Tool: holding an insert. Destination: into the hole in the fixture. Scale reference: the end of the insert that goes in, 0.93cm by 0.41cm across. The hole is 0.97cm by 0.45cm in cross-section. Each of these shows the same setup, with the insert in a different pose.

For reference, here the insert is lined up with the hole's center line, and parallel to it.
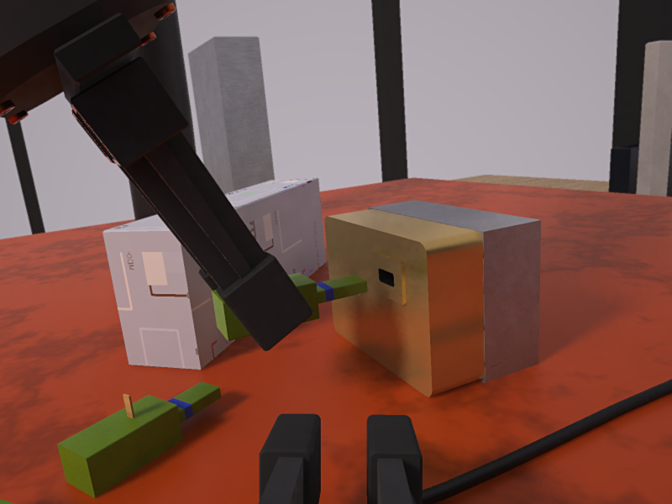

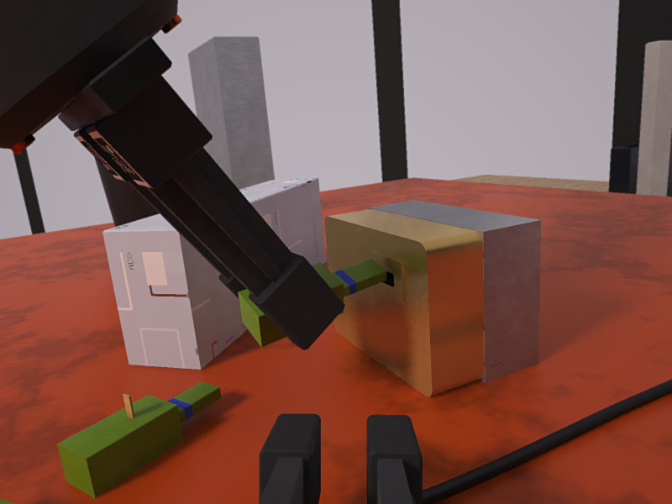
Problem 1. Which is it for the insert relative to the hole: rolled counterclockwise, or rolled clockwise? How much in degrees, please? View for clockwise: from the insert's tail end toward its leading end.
Clockwise, 19 degrees
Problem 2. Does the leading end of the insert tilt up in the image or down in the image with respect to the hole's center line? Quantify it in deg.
Up, 8 degrees
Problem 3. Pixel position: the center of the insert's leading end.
(378, 269)

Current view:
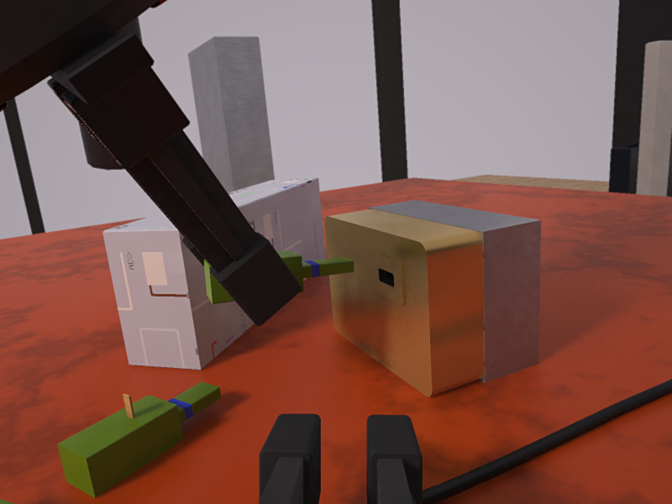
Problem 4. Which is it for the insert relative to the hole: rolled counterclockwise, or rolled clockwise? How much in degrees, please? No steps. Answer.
Counterclockwise, 3 degrees
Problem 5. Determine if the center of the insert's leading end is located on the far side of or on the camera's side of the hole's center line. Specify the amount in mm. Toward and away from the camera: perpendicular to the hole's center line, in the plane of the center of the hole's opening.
Far side, 6 mm
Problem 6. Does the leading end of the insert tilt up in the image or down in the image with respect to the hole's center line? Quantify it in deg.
Down, 5 degrees
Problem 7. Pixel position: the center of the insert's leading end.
(349, 264)

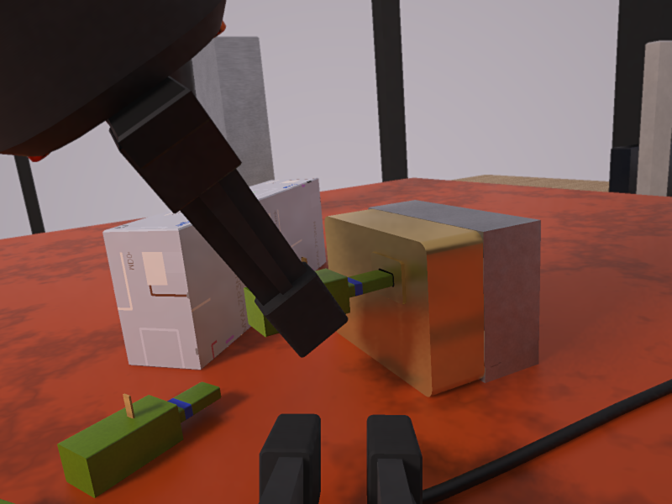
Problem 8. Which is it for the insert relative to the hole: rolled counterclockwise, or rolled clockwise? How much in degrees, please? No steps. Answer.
0 degrees
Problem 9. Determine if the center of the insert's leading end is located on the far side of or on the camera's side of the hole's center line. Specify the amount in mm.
0 mm
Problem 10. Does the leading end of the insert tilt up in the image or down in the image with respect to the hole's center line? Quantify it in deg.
Up, 1 degree
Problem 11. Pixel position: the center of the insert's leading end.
(385, 277)

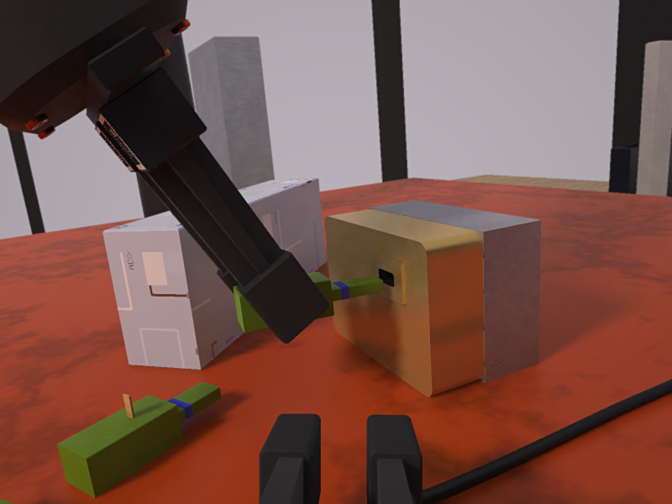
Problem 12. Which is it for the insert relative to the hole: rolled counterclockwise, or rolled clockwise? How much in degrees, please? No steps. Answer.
Counterclockwise, 3 degrees
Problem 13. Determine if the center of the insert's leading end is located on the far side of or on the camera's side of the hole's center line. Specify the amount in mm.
Far side, 1 mm
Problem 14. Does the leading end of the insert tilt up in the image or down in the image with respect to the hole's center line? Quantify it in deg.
Down, 2 degrees
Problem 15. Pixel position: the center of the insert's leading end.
(378, 283)

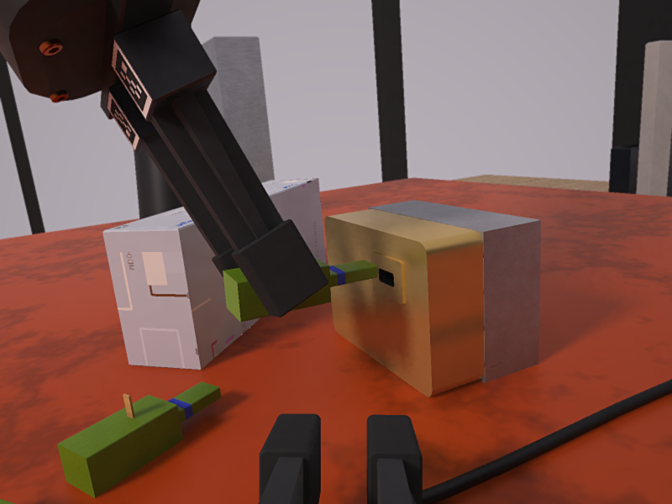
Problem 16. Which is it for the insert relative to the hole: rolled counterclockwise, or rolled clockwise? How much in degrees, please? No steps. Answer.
Clockwise, 2 degrees
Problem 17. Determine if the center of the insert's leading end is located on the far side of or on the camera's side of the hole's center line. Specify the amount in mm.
Camera's side, 2 mm
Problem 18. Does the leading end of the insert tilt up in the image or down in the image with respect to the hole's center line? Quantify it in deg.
Down, 1 degree
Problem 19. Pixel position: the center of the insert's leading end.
(370, 268)

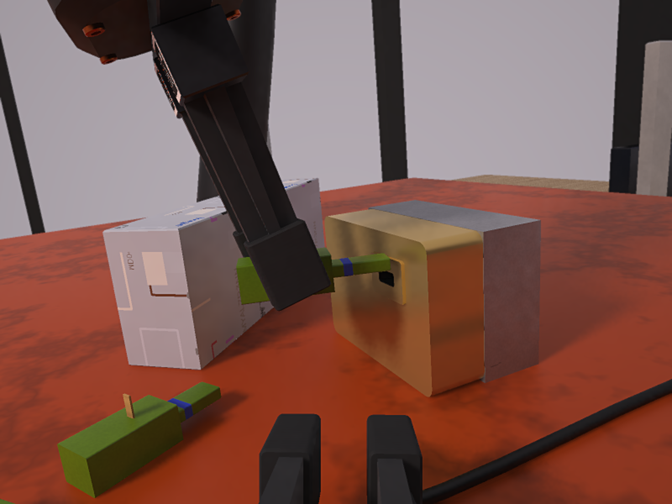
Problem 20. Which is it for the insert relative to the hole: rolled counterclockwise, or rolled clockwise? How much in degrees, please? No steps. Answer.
Counterclockwise, 3 degrees
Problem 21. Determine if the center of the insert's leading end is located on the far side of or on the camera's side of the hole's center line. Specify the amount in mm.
Camera's side, 8 mm
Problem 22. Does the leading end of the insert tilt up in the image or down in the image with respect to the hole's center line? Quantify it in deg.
Down, 5 degrees
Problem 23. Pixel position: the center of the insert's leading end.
(387, 261)

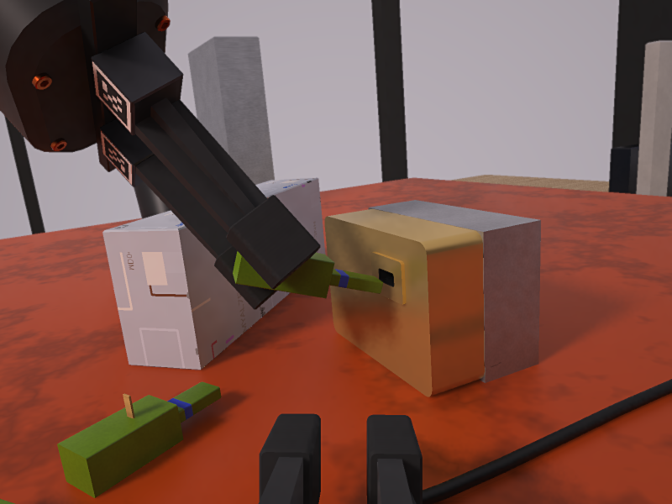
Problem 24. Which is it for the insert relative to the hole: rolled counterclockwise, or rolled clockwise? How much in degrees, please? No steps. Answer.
Clockwise, 1 degree
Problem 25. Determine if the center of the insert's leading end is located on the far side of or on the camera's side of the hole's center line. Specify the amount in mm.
Far side, 1 mm
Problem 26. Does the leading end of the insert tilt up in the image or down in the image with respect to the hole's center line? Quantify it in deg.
Down, 21 degrees
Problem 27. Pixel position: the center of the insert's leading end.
(377, 285)
